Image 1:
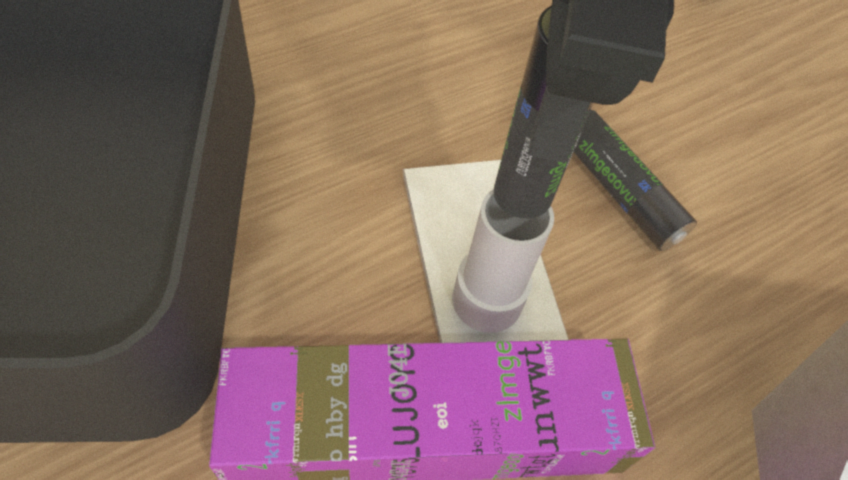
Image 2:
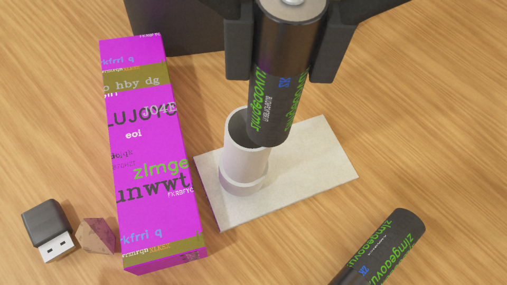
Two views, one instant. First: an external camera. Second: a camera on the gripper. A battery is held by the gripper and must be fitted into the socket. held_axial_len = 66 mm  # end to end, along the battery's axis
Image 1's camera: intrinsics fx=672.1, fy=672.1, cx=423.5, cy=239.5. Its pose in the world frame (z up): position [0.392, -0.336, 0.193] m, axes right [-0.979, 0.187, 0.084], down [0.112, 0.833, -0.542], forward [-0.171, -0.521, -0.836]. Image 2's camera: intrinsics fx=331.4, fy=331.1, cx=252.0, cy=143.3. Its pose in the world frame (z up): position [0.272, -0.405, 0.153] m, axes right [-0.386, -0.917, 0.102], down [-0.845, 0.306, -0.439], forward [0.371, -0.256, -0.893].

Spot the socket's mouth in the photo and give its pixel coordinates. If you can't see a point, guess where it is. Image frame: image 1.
[517, 213]
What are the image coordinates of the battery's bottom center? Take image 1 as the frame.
[523, 193]
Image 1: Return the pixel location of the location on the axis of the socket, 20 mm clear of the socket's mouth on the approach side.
[532, 171]
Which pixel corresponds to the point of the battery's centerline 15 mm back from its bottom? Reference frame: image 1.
[533, 164]
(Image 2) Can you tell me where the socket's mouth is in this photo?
[251, 127]
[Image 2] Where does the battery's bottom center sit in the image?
[267, 128]
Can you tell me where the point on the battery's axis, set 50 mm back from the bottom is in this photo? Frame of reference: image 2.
[284, 41]
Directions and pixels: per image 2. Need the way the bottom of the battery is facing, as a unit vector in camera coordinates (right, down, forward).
[-0.05, 0.45, 0.89]
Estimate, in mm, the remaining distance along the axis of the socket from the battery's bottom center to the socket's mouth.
1 mm
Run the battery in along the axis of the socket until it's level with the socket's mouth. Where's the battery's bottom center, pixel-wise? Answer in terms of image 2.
[267, 129]
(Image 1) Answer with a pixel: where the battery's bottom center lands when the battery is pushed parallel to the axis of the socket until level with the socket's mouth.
[522, 196]
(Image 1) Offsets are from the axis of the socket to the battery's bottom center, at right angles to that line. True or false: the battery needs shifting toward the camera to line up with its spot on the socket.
True
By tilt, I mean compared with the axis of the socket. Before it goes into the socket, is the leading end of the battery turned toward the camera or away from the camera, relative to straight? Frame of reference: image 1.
away
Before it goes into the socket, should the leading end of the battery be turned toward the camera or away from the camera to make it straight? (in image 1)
toward
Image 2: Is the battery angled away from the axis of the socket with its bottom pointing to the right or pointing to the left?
Right
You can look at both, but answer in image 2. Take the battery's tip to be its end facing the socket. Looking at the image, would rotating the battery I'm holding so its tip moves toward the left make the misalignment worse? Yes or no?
No
